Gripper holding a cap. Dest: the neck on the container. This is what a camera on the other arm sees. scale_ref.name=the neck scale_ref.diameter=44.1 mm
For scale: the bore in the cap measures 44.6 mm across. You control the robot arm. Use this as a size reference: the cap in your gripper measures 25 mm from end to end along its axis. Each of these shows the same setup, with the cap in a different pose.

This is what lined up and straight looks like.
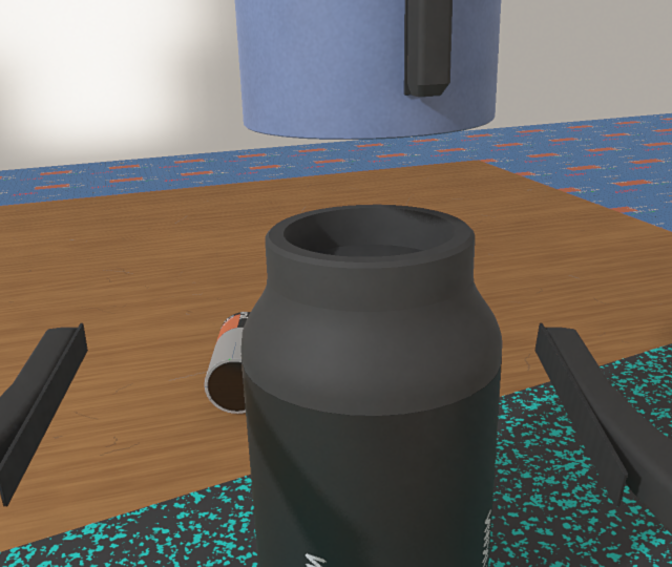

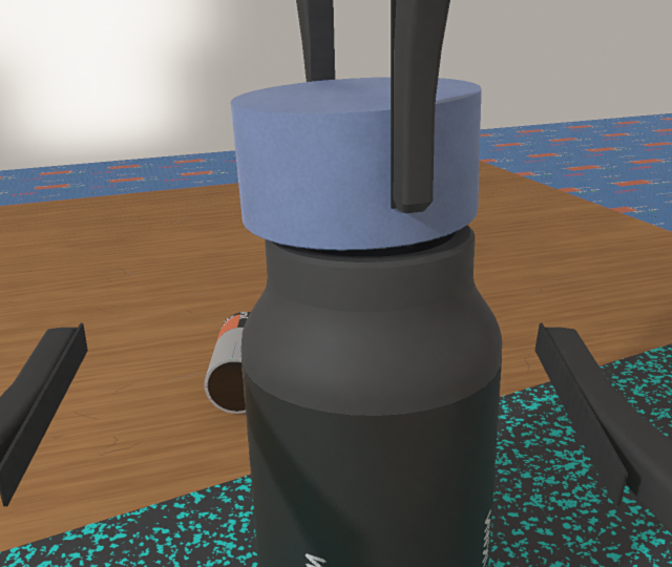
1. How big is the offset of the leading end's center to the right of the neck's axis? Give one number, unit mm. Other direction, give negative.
-2.1
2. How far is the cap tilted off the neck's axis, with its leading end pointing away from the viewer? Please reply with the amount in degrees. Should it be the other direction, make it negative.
2
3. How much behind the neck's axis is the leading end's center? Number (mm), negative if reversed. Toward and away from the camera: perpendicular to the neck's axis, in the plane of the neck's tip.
2.4
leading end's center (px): (358, 211)

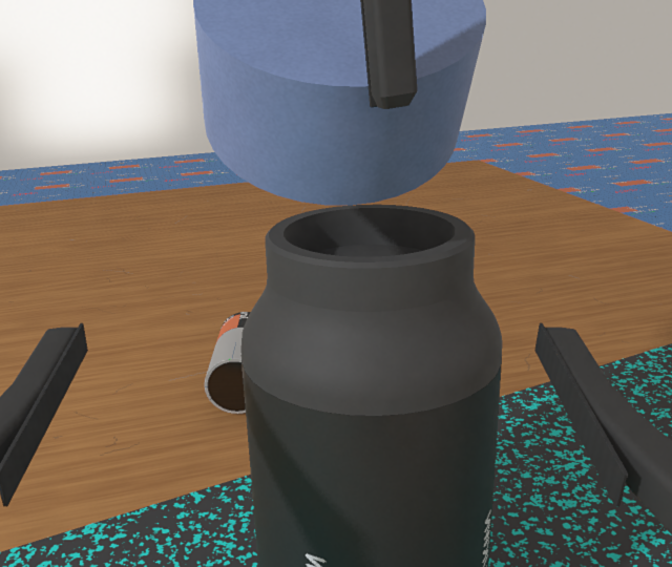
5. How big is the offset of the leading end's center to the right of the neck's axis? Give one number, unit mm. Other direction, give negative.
-7.1
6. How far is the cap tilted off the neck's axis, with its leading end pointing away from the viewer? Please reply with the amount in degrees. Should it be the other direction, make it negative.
30
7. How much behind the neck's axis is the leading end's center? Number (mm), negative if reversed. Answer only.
-3.0
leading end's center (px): (331, 118)

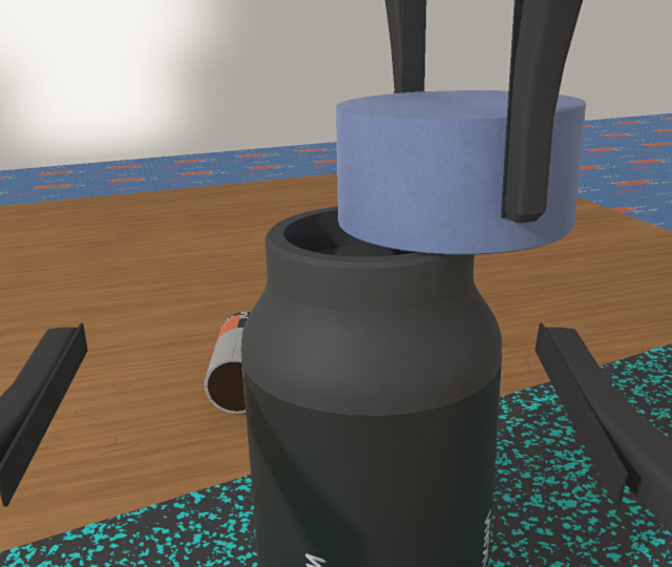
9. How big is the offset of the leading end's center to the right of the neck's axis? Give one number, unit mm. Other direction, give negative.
17.8
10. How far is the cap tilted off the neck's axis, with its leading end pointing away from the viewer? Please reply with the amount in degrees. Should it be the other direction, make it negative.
0
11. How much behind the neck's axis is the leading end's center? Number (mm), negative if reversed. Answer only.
6.5
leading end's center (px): (452, 219)

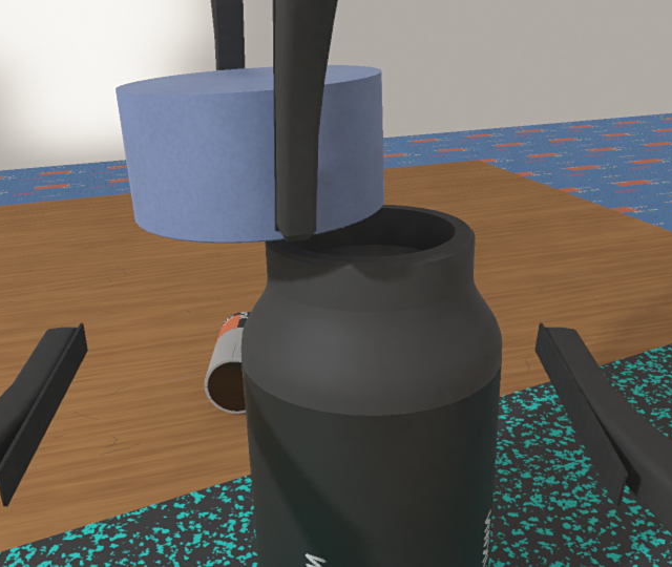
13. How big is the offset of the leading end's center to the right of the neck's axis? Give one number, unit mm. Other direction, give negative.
-22.0
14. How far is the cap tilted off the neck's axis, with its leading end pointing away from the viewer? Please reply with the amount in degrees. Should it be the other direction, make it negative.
0
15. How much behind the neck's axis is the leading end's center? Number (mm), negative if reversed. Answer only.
-5.7
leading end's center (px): (260, 205)

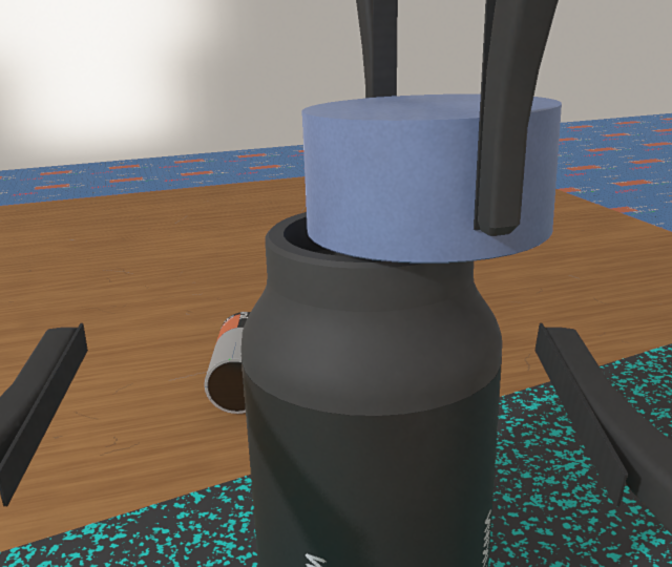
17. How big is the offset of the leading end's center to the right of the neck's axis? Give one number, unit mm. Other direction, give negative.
12.1
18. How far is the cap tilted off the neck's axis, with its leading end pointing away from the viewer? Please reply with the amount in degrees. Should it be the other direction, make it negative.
-2
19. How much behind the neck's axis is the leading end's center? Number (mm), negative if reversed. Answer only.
-1.5
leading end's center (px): (426, 227)

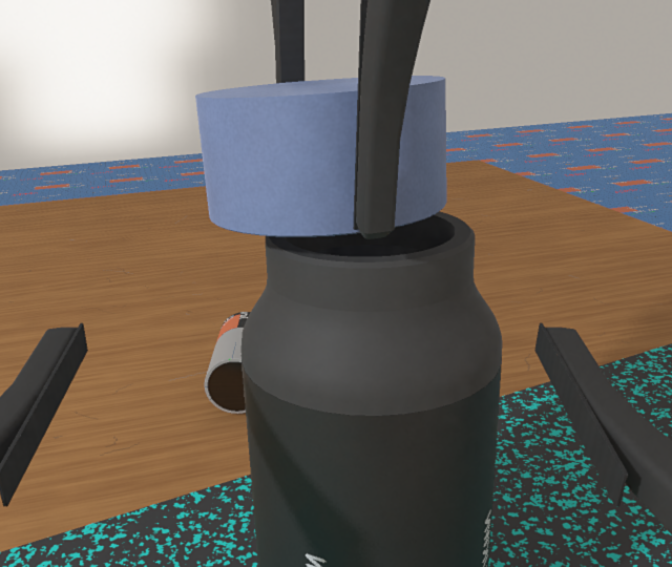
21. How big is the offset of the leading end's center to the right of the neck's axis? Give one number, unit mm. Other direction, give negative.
-8.6
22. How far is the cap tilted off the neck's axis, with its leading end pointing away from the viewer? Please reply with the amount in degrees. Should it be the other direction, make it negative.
-2
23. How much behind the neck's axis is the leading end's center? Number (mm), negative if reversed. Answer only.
1.1
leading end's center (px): (327, 206)

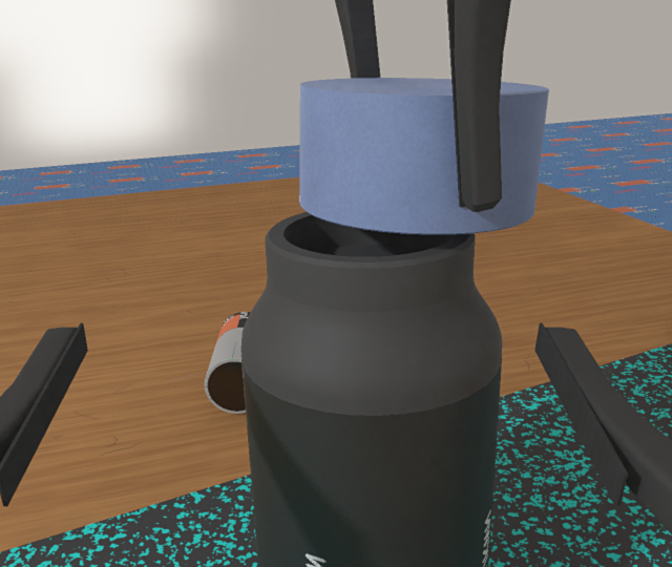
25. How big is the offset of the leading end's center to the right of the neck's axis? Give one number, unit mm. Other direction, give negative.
9.7
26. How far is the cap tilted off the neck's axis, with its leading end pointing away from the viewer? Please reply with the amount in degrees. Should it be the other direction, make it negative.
-2
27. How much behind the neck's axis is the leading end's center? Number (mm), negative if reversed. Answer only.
5.3
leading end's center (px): (414, 204)
